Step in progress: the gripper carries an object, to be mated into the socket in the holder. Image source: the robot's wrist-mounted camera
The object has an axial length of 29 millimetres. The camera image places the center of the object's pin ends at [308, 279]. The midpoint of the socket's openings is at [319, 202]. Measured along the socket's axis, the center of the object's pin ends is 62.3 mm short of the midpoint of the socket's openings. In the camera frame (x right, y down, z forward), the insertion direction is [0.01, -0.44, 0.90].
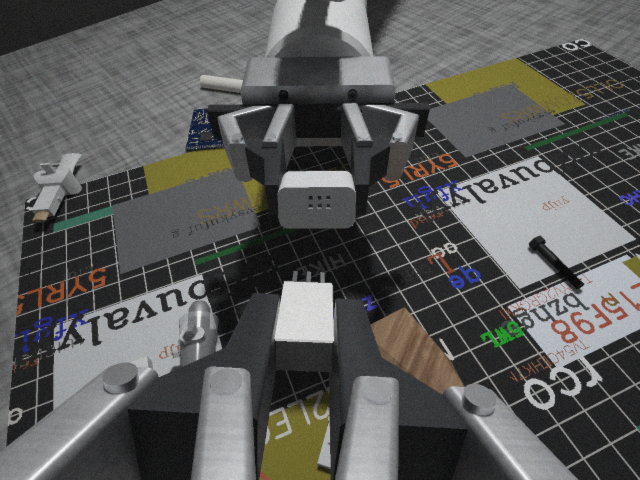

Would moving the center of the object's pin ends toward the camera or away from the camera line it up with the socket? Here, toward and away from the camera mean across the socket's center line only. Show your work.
Leading end at [308, 279], socket at [319, 202]
Gap along the axis ≈ 62.3 mm
Pushed straight in, it lands at [314, 197]
Its miss has a component of 4.2 px toward the camera
Scale that way ≈ 2.36 px/mm
Offset = 4.2 / 2.36 = 1.8 mm
=> Away
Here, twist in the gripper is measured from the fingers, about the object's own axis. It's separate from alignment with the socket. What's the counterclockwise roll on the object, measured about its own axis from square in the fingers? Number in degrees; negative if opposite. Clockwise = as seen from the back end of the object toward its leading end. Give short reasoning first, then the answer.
Across its leading end, its midline runs from [293, 278] to [324, 279]
Square in the fingers, that would run from [293, 278] to [324, 280]
So it's rolled about 2° counterclockwise
=> +2
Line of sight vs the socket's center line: 21 degrees
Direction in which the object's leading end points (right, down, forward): [0.01, -0.44, 0.90]
